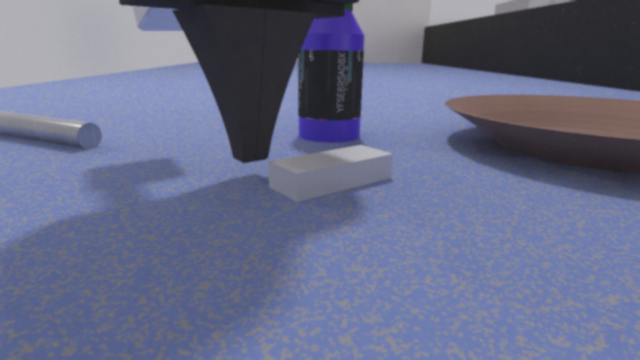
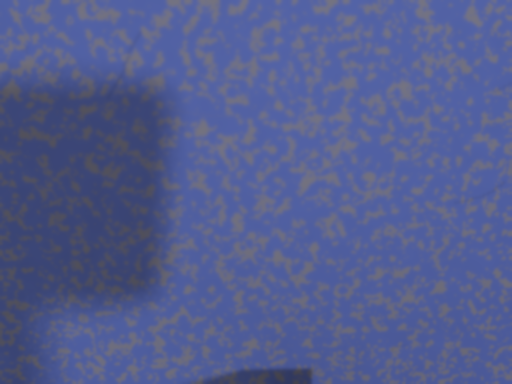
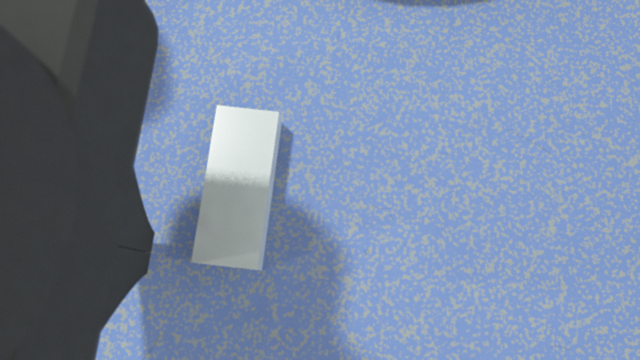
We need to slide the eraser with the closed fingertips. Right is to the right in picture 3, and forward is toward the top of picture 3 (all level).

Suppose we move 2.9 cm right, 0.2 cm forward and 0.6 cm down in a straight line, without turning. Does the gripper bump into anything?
Yes.
